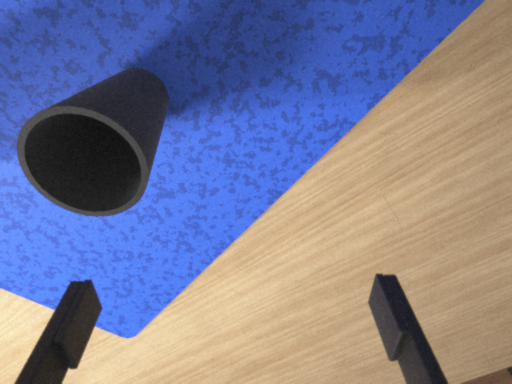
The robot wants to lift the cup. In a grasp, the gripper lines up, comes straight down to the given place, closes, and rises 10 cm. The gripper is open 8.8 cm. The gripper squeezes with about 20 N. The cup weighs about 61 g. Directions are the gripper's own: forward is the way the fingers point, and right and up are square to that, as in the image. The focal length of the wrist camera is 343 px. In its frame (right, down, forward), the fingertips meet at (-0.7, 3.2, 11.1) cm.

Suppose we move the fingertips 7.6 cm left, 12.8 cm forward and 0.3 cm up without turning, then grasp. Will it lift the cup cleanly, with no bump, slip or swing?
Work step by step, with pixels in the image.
Open fingertips: (47, 128) and (189, 126)
Their height above the table: 6.2 cm
Way in: clear.
The fingers overlap it by 4.8 cm from their tips.
Width at the pads: 5.9 cm
Once gripped, the pads press on it head-on.
Weight: about 61 g
Center of mass: (118, 124), 0.2 cm horizontally from the middle of where it's gripped
The pads can hold that.
Answer: Yes.

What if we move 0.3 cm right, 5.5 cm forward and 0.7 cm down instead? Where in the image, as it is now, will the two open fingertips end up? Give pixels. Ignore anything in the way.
(151, 208) and (339, 205)

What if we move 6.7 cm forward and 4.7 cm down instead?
(162, 254) and (319, 251)

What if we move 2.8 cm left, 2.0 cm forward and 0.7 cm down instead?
(46, 265) and (279, 260)
